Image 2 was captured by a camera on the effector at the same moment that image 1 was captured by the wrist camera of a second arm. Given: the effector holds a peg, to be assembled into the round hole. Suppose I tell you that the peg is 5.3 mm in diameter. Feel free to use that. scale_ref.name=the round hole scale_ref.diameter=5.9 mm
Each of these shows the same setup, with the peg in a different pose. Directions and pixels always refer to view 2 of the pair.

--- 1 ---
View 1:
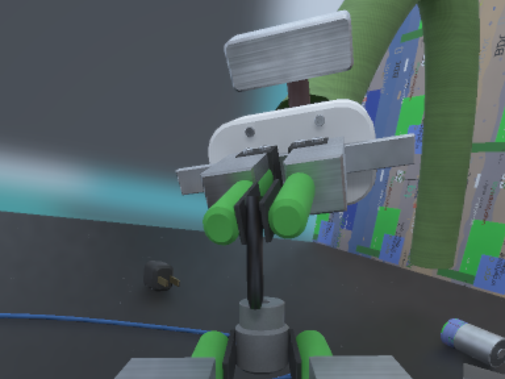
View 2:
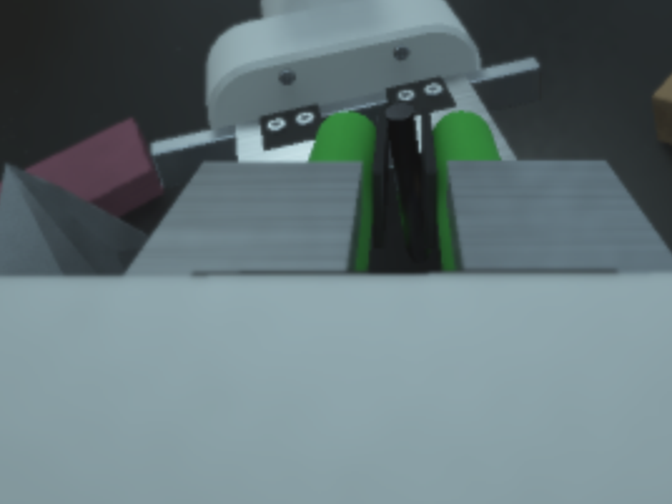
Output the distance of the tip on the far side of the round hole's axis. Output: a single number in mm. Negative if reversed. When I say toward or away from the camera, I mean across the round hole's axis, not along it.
+12
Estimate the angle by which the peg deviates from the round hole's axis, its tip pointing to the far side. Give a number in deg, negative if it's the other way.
-1.2
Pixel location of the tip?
(419, 256)
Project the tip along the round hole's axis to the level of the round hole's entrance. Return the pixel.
(420, 258)

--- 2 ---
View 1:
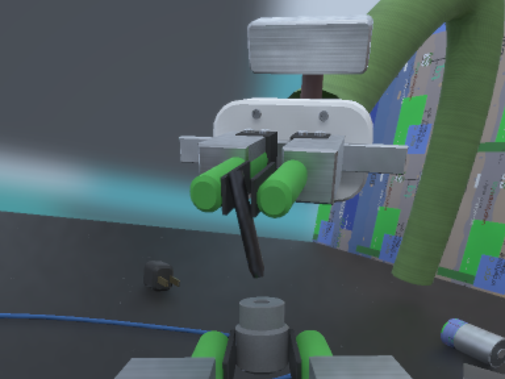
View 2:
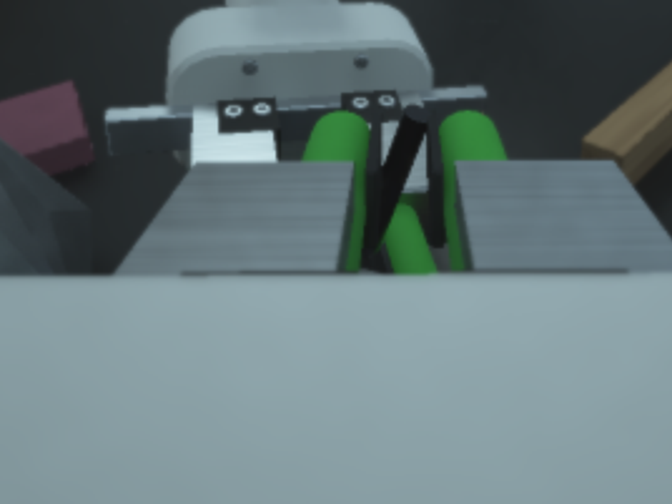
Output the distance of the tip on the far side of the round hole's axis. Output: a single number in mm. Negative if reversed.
+3
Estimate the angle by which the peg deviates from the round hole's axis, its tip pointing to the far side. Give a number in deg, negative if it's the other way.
+0.2
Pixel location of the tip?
(364, 252)
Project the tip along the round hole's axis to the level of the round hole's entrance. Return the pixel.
(362, 285)

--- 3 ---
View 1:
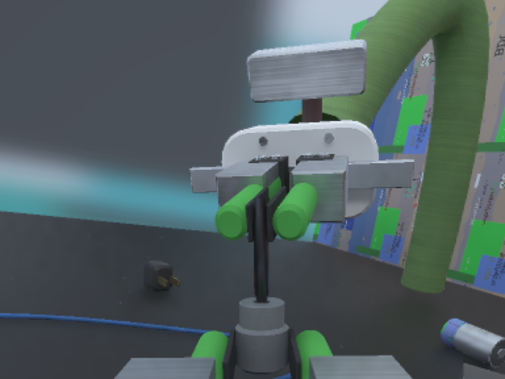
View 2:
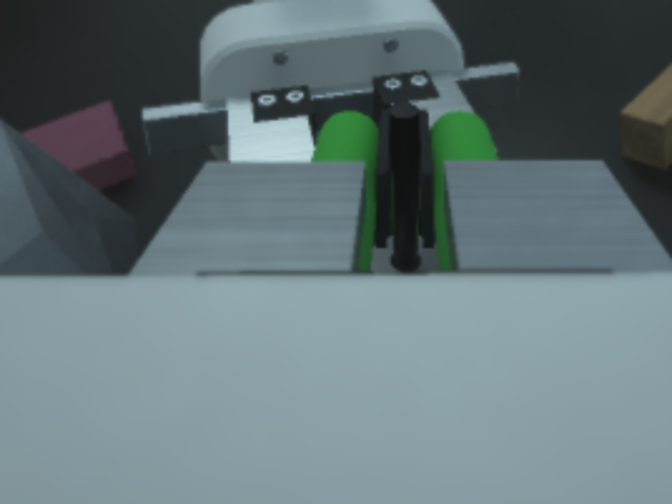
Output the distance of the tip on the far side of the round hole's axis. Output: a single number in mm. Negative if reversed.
0
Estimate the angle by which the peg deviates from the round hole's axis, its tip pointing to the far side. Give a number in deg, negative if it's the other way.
0.0
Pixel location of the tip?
(405, 259)
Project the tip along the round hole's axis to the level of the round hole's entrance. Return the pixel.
(405, 260)

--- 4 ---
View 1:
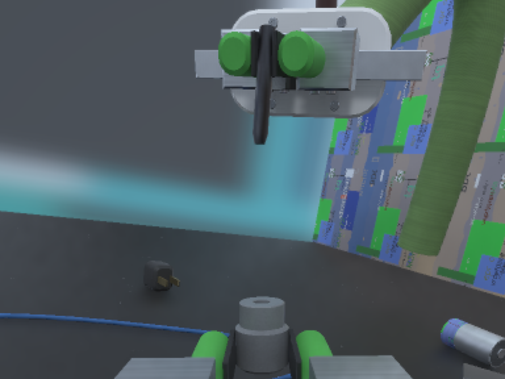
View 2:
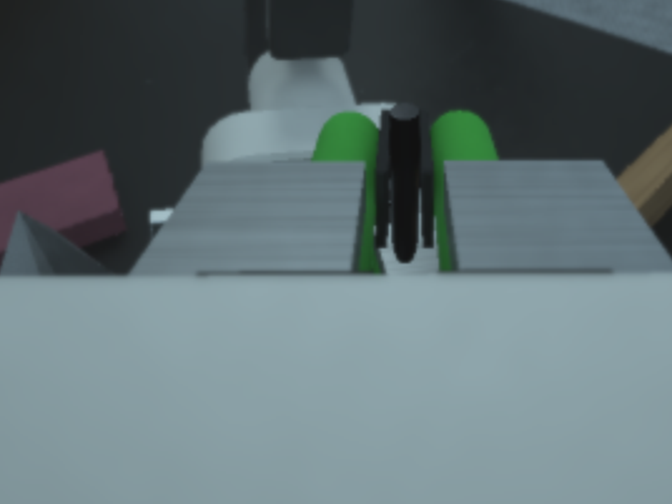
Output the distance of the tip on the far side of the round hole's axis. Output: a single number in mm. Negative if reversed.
-5
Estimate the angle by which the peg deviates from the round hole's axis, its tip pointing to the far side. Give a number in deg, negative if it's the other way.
+0.8
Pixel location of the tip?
(405, 257)
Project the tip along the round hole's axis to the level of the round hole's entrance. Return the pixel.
(386, 426)

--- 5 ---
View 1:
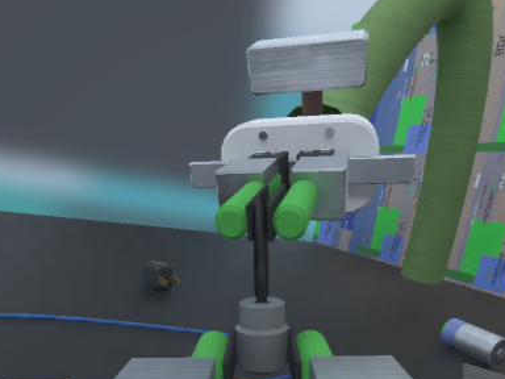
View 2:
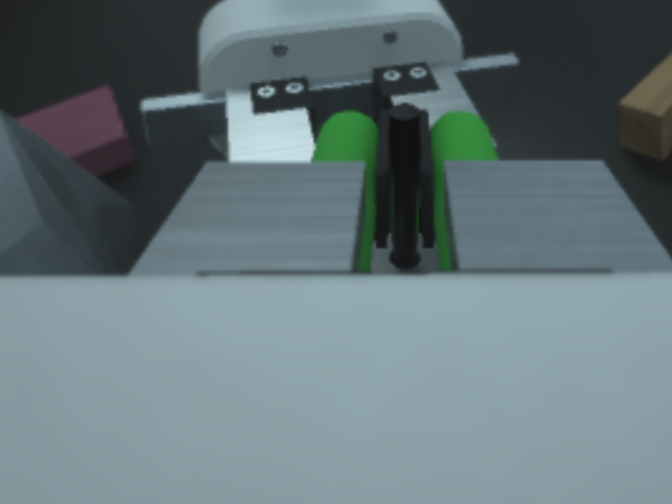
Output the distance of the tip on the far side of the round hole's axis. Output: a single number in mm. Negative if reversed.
0
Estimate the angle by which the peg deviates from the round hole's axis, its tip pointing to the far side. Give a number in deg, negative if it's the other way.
0.0
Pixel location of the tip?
(405, 257)
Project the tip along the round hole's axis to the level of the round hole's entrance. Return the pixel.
(405, 257)

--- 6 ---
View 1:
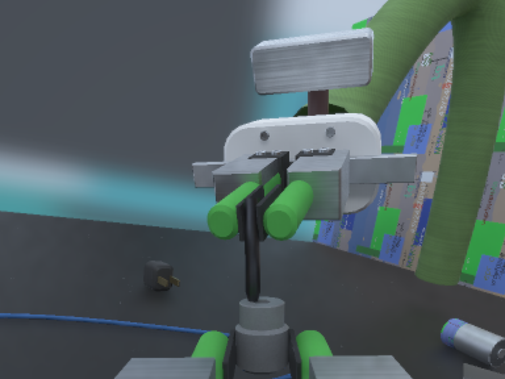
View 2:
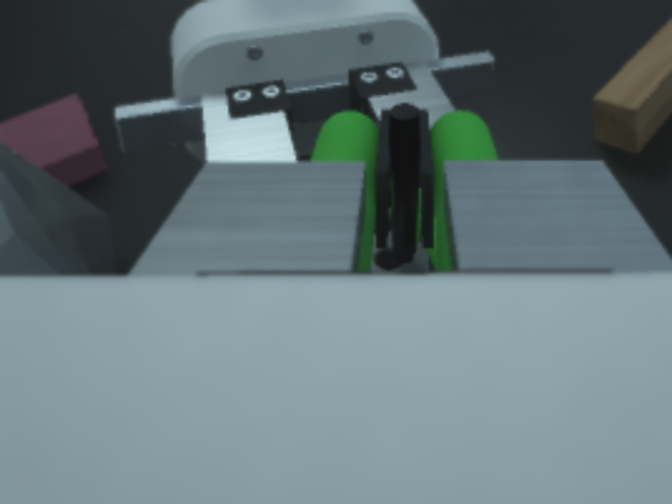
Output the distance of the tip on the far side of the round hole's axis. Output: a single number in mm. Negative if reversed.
0
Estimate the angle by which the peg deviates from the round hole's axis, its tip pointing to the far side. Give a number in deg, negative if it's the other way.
0.0
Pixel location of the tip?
(405, 257)
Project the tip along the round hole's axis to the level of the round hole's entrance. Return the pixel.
(405, 257)
